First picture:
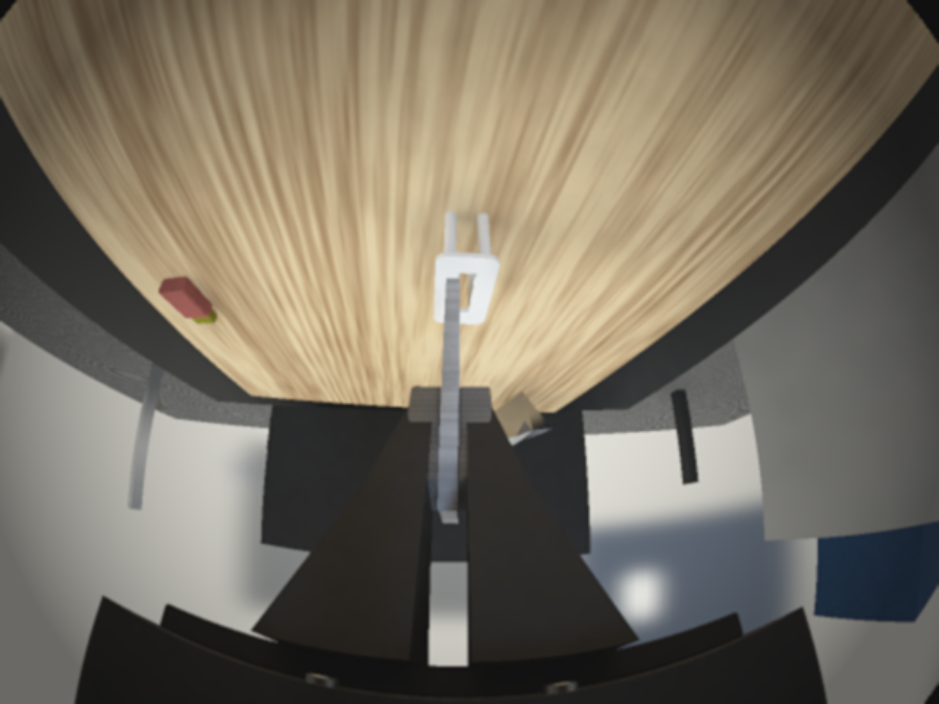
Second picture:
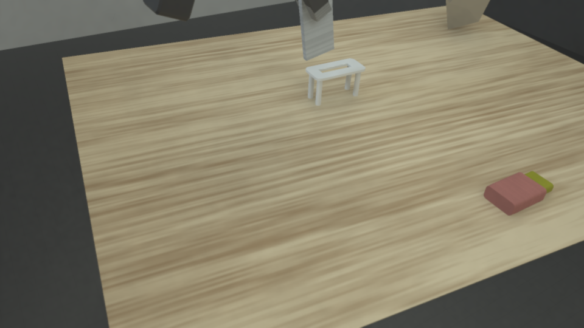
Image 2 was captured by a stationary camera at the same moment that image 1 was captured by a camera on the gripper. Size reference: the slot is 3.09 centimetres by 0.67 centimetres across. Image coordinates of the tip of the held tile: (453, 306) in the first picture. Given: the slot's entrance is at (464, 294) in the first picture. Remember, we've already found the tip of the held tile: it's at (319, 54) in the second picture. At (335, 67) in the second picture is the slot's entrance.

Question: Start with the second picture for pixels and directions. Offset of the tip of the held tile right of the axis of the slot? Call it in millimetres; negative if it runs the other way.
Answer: -15.2

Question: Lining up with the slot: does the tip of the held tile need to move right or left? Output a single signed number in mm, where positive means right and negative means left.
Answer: +15.2

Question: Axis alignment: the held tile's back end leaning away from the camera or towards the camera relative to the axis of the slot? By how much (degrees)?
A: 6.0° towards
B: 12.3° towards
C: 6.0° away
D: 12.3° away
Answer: A

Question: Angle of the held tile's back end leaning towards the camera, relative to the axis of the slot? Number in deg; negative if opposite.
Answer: +6.0

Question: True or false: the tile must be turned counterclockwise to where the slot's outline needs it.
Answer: False

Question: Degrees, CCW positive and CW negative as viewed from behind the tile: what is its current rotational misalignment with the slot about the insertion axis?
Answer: 4.9°

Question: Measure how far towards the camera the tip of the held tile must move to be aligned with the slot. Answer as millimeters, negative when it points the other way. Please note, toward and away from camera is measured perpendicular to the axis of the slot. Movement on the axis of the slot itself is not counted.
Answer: -17.4

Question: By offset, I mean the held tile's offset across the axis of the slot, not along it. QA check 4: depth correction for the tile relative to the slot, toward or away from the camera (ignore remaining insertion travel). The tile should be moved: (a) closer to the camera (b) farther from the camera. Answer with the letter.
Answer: b
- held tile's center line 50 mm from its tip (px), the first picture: (450, 442)
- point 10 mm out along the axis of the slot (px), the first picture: (464, 314)
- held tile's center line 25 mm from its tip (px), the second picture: (317, 26)
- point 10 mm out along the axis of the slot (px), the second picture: (336, 57)
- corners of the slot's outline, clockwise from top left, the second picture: (318, 69), (347, 63), (351, 66), (322, 72)
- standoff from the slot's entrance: 20.0 mm
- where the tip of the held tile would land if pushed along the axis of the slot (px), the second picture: (317, 75)
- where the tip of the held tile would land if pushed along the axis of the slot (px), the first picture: (454, 262)

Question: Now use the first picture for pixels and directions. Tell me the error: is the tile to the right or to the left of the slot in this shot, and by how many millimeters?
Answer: To the left, 4.2 millimeters

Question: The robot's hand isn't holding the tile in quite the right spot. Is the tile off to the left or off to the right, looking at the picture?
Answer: It's off to the left.

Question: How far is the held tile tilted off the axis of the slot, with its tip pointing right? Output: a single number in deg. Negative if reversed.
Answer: +0.4
